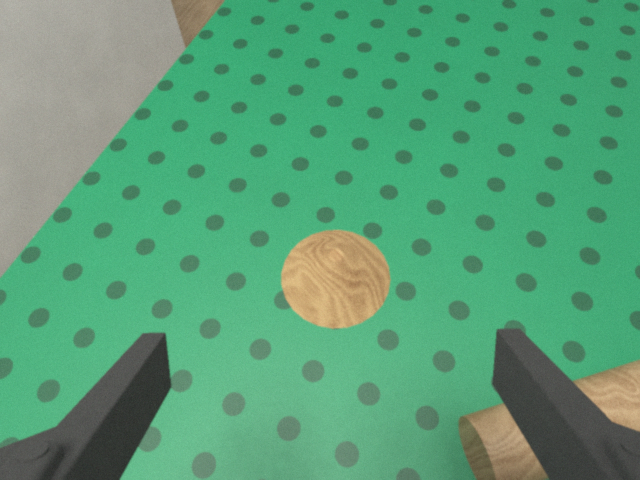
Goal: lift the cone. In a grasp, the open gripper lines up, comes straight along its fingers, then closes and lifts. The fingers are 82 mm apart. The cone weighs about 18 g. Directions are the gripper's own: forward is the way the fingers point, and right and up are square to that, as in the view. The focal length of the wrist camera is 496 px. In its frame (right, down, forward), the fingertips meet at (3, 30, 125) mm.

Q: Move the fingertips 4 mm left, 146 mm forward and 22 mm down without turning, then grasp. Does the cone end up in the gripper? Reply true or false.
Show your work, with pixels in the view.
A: Open fingertips: (246, 265) and (396, 263)
Their height above the table: 15 mm
Way in: clear.
The fingers overlap it by 11 mm from their tips.
They meet a corner or a slope.
That's too steep for friction to hold.
Answer: false
